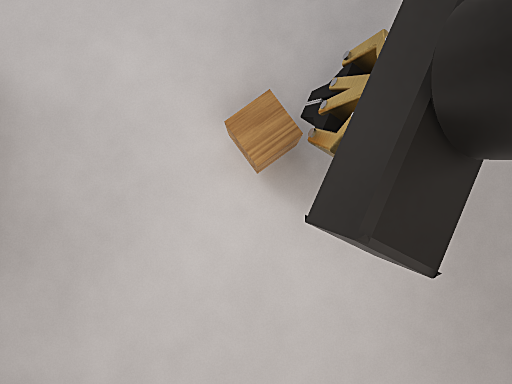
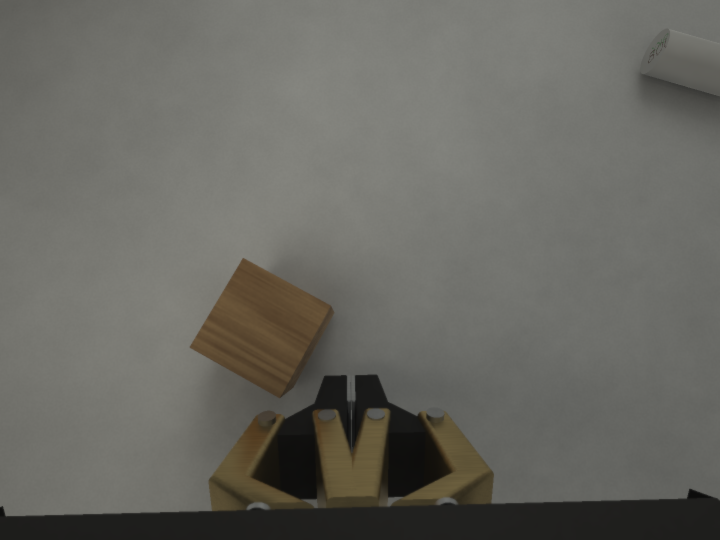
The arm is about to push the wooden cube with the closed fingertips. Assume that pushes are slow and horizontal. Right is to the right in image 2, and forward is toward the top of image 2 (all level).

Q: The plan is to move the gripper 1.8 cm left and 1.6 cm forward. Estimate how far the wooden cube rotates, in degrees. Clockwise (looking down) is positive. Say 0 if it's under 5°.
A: 0
